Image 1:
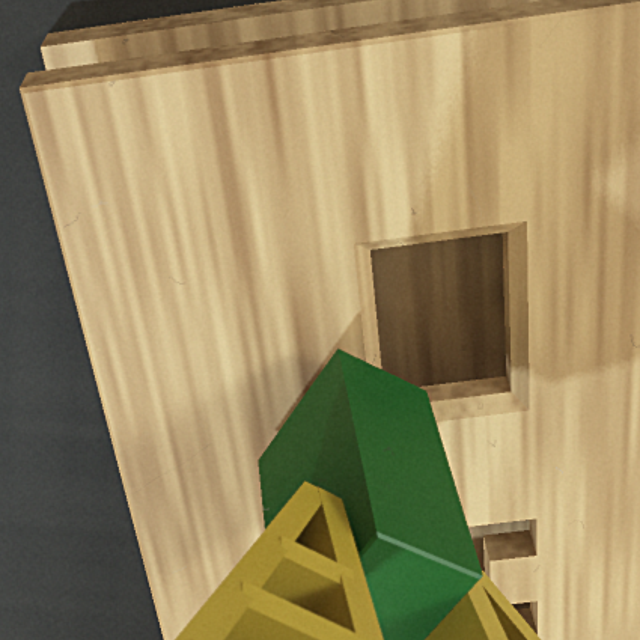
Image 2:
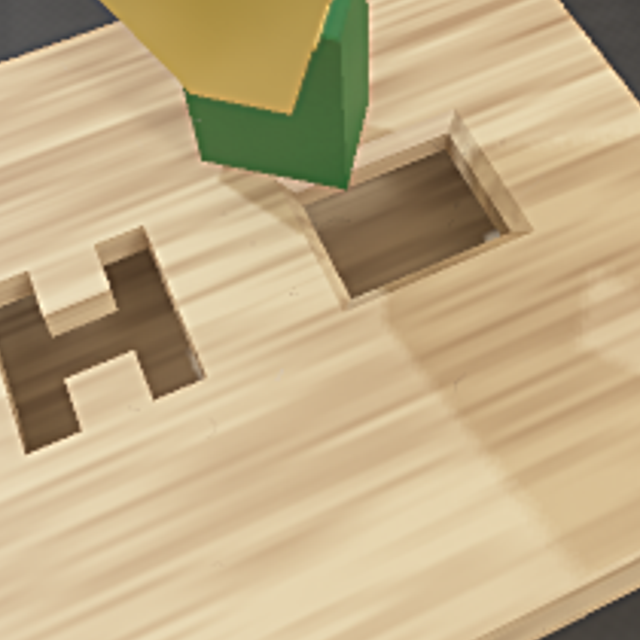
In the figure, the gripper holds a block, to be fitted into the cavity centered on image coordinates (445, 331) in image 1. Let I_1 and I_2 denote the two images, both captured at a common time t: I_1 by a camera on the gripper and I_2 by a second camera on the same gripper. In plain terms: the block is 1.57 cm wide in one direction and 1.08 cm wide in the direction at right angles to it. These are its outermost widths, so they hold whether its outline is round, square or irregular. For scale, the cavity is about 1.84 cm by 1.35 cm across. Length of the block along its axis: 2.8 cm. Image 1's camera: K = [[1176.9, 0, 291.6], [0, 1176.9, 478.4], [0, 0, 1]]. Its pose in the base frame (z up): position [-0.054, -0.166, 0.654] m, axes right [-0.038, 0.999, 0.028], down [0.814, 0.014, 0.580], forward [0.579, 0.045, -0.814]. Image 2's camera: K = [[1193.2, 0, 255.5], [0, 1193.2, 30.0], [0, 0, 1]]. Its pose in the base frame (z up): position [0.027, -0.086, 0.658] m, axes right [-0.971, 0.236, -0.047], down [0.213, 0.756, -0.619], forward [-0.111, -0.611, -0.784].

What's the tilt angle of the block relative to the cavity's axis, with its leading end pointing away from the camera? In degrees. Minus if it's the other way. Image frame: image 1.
-3.7
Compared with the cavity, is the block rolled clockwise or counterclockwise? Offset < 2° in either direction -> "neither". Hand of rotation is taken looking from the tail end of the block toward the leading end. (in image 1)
Clockwise
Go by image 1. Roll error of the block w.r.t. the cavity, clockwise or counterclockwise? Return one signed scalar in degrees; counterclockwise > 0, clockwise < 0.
-38.3
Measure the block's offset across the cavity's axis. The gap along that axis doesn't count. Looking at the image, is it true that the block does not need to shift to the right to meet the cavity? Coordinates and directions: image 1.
No
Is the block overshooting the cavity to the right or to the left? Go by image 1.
left
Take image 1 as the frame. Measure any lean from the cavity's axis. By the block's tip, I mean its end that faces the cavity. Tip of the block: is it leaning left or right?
Left.
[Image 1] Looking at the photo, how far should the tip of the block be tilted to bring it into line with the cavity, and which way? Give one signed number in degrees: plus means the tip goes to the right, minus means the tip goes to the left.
2.4°
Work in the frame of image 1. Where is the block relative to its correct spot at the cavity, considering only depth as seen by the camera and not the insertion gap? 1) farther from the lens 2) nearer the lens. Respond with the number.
1
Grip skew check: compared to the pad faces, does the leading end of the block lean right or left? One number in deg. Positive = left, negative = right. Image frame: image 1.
7.0
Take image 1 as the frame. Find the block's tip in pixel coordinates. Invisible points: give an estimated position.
[340, 424]
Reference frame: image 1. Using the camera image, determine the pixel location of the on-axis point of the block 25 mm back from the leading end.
[373, 592]
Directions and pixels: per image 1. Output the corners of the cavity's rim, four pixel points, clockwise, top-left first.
[371, 256], [510, 238], [514, 399], [386, 415]
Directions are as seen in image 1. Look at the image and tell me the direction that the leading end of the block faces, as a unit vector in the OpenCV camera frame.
[-0.08, -0.62, 0.78]
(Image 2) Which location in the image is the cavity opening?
[402, 204]
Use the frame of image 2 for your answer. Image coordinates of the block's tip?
[286, 132]
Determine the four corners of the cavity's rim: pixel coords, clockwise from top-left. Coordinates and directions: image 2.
[295, 185], [449, 124], [513, 224], [351, 292]
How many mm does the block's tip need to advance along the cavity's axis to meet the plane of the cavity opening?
2.6 mm
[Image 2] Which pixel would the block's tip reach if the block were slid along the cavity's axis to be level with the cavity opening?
[286, 145]
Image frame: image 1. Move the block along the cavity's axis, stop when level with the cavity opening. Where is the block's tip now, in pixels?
[339, 411]
